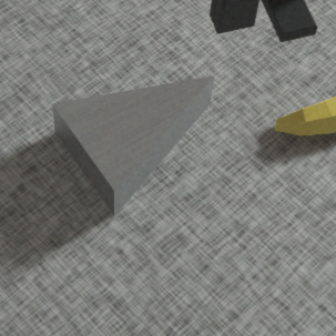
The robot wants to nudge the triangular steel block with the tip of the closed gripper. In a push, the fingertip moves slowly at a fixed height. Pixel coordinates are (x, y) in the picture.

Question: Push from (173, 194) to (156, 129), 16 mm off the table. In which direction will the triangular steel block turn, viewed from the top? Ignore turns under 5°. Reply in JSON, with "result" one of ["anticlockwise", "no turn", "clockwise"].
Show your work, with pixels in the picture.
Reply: In the picture, it goes mostly up.
The center of mass is at (127, 136).
The push's line passes right of the center of mass.
Pushing up, right of the center of mass, turns it counterclockwise.
Answer: {"result": "anticlockwise"}
